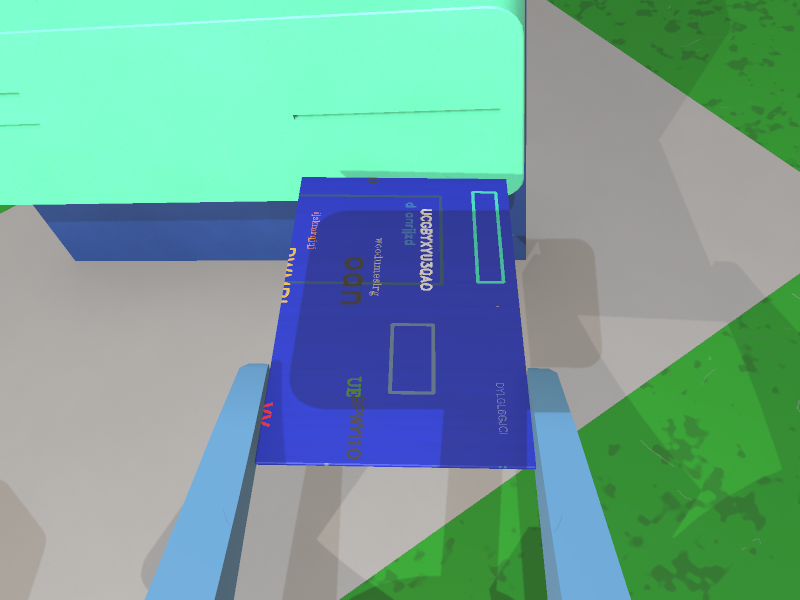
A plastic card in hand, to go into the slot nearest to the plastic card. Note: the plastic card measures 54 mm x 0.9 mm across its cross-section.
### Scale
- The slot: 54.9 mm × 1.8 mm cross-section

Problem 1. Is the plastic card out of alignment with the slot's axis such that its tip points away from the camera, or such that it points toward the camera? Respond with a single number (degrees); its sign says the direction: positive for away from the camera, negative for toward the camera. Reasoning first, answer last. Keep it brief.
If it were straight, the plastic card would be seen about 47° from end-on
It's seen about 39° from end-on
Its rear end leans 47 - 39 = 8° toward the camera, so its tip points away from the camera
So: 8
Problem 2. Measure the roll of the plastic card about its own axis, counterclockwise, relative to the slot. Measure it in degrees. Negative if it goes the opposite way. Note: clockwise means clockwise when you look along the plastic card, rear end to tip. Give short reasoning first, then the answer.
Across its tip, its midline runs from [307, 177] to [500, 179]
Matched to the slot, that would run from [309, 186] to [501, 171]
So it's rolled about 7° clockwise
So: -7
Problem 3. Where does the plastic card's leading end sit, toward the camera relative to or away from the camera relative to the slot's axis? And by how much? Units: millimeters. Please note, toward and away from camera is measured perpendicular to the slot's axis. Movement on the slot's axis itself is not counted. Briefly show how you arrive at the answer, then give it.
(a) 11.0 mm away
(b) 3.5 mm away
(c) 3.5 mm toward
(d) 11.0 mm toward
Tip at [403, 178], slot at [394, 114]
Gap along the axis ≈ 11.8 mm
Pushed straight in, it lands at [407, 147]
Its miss has a component of 30.4 px away from the camera
Scale that way ≈ 2.76 px/mm
Offset = 30.4 / 2.76 = 11.0 mm
So: a
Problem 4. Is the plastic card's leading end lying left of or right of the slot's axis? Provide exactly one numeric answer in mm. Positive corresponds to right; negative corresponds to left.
4.6
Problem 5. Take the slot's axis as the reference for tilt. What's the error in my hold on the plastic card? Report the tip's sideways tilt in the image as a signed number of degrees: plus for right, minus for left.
-3°
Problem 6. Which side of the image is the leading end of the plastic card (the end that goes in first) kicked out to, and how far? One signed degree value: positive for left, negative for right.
3°
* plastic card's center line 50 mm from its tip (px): [399, 323]
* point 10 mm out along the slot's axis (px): [391, 141]
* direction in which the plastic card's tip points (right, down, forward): [0.02, -0.74, 0.67]
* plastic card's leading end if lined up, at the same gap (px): [390, 146]
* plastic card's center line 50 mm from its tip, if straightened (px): [383, 339]
